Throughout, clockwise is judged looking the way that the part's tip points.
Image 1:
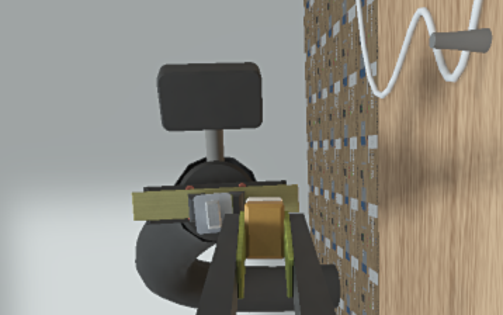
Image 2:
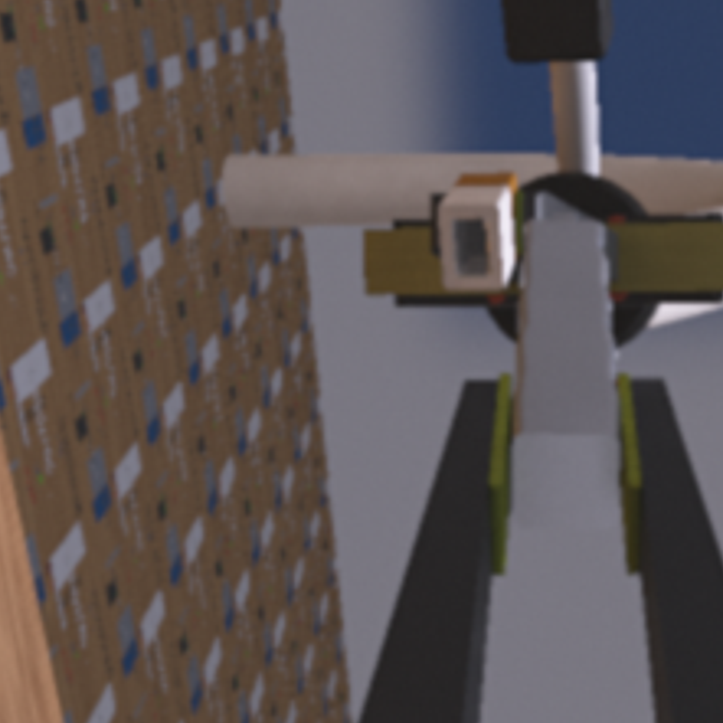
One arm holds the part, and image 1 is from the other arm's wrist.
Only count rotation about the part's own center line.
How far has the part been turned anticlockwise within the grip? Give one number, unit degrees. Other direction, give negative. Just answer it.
-2
